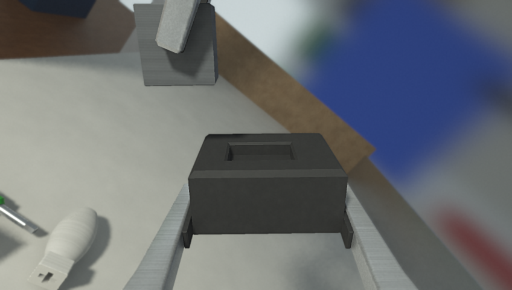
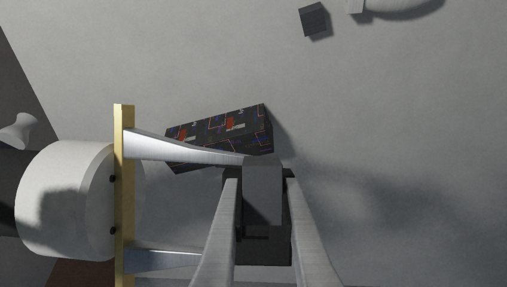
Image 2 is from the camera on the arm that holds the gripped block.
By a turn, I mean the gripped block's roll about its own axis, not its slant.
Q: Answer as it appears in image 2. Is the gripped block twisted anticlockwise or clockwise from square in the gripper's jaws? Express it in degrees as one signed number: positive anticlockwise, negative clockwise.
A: 0.0
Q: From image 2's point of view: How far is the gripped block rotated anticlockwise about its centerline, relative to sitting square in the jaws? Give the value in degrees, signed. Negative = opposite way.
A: 0.0
